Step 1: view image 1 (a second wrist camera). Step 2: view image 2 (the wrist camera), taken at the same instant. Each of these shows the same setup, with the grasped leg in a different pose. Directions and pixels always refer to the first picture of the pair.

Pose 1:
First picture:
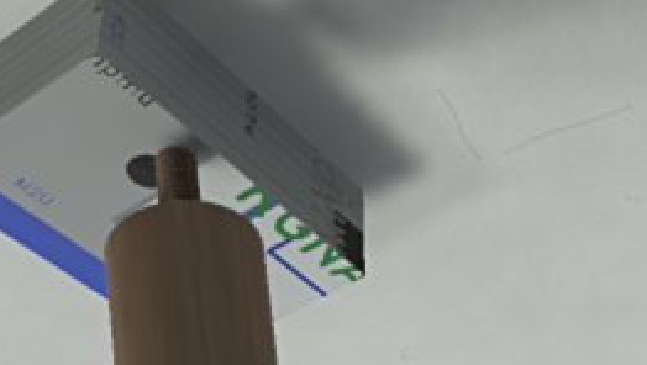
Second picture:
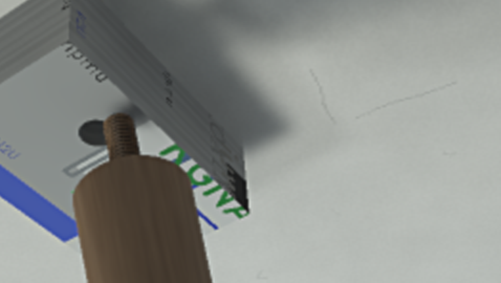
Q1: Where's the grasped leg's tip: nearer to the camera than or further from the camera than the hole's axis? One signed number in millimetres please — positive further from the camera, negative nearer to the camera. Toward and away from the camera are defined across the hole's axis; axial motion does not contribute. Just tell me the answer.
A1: -4.7
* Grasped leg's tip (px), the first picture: [175, 159]
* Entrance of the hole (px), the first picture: [150, 172]

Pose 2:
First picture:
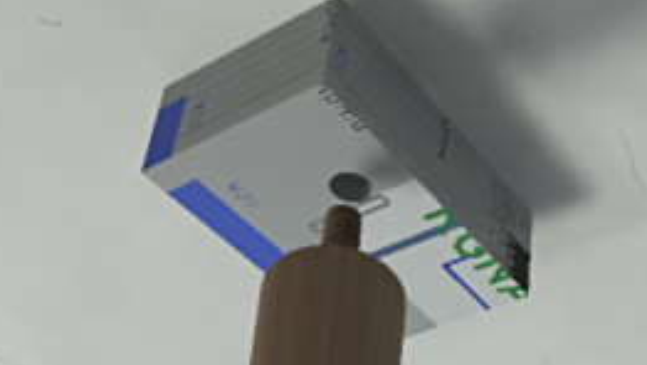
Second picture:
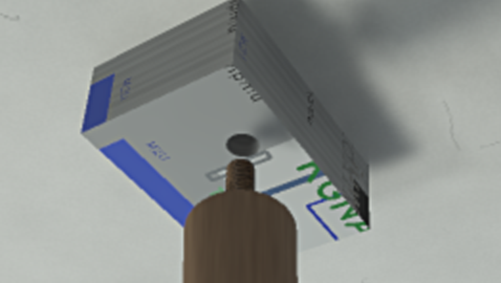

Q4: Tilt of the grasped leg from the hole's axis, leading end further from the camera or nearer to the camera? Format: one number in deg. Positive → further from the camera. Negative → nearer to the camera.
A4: 9

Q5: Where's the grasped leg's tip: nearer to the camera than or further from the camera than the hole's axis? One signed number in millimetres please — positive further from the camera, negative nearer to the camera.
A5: -1.7
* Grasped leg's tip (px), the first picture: [343, 217]
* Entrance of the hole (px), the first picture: [350, 187]

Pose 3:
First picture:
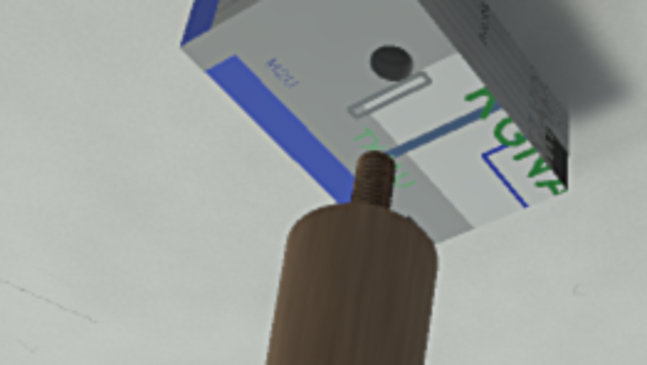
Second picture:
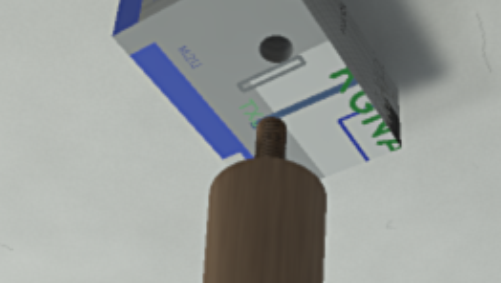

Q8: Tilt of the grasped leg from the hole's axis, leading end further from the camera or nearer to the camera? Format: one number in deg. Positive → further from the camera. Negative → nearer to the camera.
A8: 0

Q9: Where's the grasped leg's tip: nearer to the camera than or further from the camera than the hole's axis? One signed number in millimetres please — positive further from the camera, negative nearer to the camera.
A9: 0.4
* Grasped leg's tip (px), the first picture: [376, 164]
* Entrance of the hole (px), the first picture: [391, 63]
